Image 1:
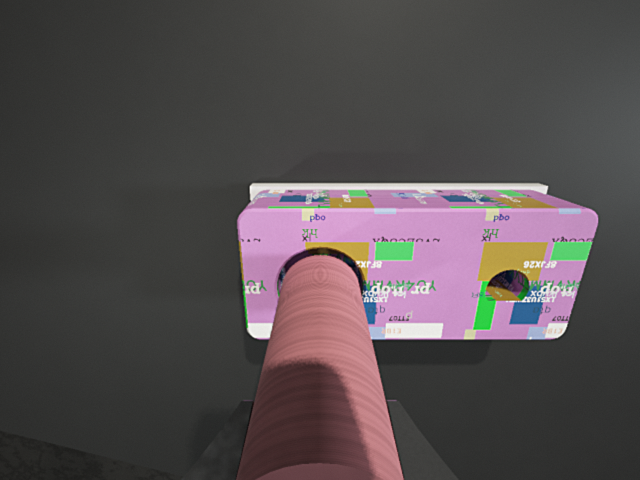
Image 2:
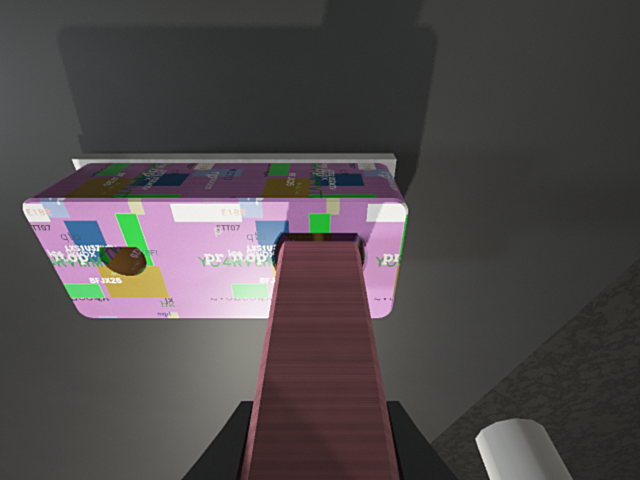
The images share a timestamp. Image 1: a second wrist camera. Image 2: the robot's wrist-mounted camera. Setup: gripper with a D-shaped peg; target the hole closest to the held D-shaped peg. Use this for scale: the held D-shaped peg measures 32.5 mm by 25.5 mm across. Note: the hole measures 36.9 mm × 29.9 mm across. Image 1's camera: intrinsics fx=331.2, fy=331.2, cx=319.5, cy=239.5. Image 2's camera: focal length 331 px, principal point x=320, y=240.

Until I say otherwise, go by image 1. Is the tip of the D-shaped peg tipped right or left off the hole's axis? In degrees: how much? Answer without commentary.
0 deg
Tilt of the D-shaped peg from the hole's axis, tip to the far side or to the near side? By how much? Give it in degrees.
0 deg
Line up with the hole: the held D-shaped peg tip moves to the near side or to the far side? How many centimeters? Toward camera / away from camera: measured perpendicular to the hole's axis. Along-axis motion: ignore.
0.00 cm
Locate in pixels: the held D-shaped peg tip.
x=320, y=291
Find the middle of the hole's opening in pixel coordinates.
x=320, y=289
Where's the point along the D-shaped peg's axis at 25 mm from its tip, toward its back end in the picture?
x=320, y=326
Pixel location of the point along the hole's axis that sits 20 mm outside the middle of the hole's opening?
x=320, y=315
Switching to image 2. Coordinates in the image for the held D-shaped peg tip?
x=319, y=260
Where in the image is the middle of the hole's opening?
x=319, y=258
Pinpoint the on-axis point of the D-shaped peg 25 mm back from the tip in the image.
x=319, y=305
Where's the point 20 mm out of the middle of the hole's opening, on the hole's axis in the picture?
x=319, y=291
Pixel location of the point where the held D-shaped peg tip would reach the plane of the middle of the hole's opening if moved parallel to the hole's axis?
x=319, y=258
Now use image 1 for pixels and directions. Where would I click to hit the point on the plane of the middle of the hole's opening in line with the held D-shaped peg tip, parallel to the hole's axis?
x=320, y=289
